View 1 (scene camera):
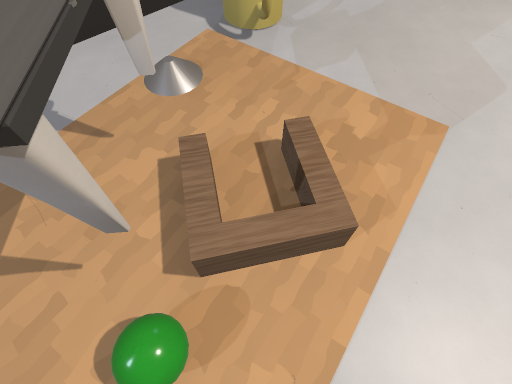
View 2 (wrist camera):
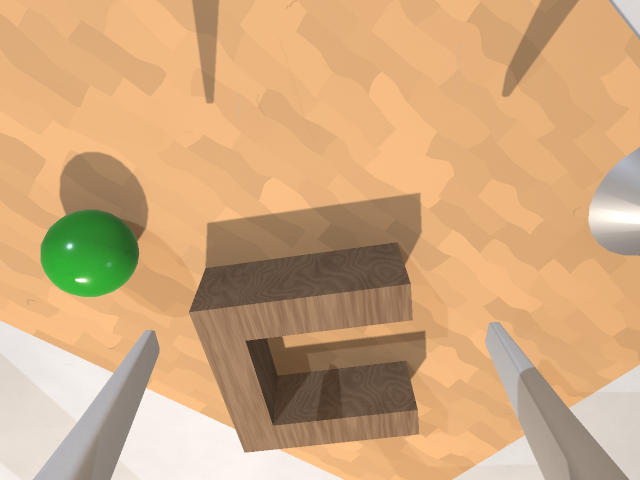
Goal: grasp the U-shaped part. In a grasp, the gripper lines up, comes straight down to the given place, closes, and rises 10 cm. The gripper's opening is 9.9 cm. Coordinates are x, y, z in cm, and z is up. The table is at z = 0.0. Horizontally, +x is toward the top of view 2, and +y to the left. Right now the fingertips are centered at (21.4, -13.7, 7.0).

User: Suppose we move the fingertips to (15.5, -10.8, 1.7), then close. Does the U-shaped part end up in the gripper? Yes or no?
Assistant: Yes

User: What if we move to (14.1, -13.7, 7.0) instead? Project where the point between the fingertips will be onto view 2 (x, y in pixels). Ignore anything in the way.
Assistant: (321, 476)

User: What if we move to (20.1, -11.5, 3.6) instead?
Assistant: (263, 301)
